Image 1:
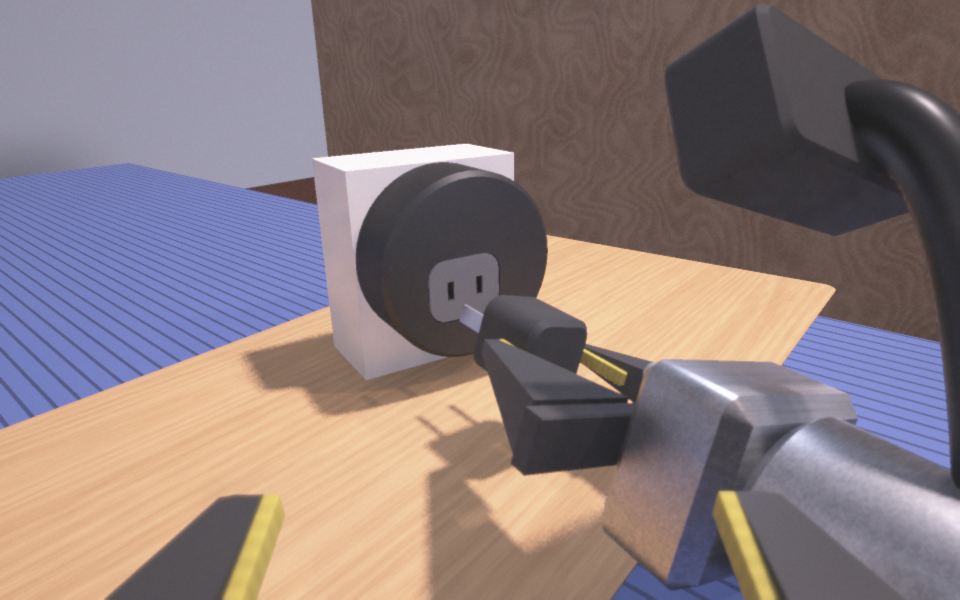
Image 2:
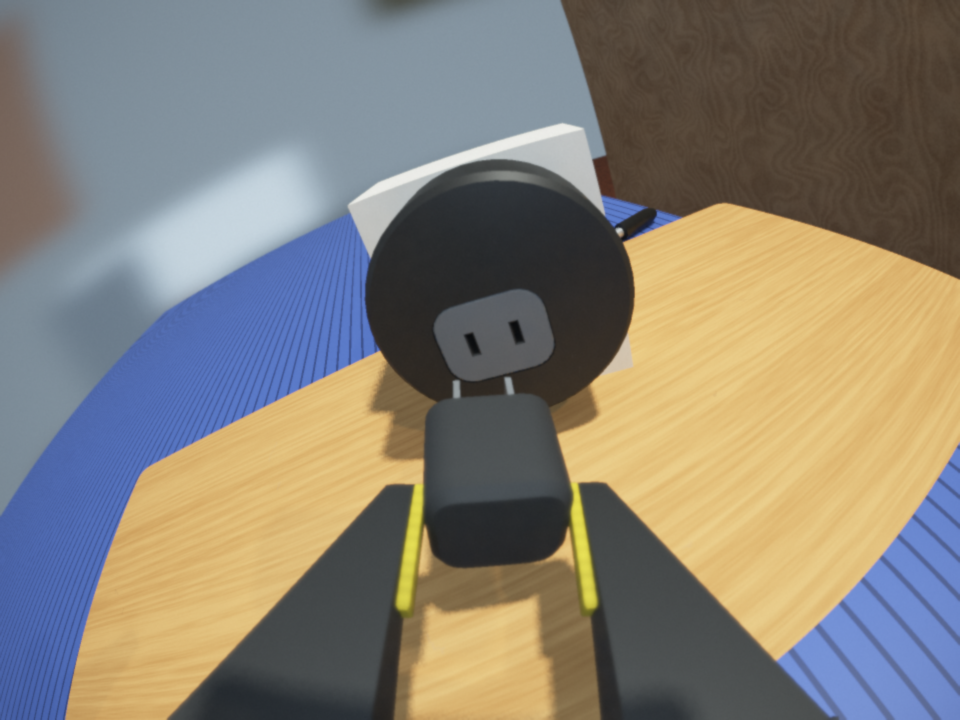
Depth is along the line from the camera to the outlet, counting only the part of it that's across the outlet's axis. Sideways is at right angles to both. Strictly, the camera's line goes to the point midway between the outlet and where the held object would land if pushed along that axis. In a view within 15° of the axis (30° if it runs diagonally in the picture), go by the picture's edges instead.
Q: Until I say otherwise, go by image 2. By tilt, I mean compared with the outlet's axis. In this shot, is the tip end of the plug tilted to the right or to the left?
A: It's tilted to the left.

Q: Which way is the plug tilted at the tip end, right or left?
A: Left

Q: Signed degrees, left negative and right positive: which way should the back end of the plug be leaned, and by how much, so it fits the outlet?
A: -5.2°

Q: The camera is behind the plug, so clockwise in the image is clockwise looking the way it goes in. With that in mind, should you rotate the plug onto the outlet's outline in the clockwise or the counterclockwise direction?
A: Rotate it in the counterclockwise direction.

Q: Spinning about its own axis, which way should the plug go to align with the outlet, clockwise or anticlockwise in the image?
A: It should go anticlockwise.

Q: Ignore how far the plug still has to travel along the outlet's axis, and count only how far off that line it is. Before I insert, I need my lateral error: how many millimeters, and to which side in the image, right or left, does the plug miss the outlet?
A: 3 mm, left

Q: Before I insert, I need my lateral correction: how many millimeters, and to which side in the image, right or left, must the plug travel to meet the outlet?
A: 3 mm, right

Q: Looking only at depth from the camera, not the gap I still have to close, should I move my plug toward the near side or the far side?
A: Toward the near side.

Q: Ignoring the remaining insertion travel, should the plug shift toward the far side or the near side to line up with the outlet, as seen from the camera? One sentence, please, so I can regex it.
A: It should shift toward the near side.
